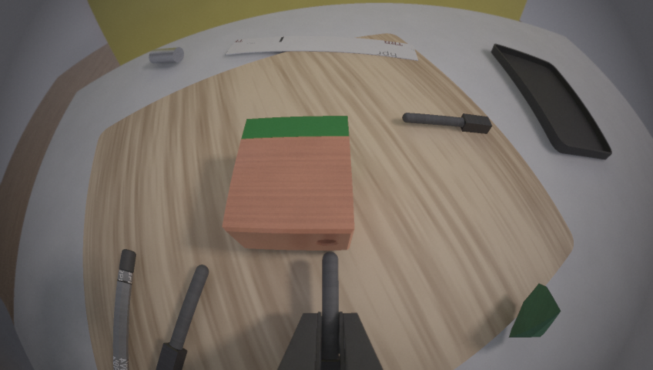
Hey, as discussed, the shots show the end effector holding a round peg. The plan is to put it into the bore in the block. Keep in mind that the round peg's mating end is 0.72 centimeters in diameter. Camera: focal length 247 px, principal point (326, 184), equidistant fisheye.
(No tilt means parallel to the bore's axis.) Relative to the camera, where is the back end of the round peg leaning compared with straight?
Away from the camera
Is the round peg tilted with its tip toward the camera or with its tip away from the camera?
It's tilted 3° with its tip toward the camera.
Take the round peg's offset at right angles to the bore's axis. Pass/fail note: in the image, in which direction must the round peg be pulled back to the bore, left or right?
Left
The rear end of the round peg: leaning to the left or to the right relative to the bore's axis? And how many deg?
0°
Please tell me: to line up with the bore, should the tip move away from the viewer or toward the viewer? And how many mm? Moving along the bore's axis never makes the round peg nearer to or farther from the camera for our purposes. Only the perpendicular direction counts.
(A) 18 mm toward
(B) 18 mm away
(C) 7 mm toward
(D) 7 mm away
C
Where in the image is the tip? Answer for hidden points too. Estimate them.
(330, 251)
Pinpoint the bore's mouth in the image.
(326, 242)
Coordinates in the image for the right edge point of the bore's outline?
(336, 242)
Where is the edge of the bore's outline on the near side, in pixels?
(326, 240)
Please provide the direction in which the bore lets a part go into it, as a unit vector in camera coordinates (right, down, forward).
[0.00, -0.87, 0.50]
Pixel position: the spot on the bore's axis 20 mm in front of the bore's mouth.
(326, 289)
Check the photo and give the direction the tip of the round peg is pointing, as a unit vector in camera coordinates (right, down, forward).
[0.00, -0.90, 0.44]
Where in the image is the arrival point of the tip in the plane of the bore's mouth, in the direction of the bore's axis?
(330, 247)
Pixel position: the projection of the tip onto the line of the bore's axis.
(326, 247)
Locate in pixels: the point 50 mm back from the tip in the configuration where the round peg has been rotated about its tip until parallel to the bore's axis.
(330, 364)
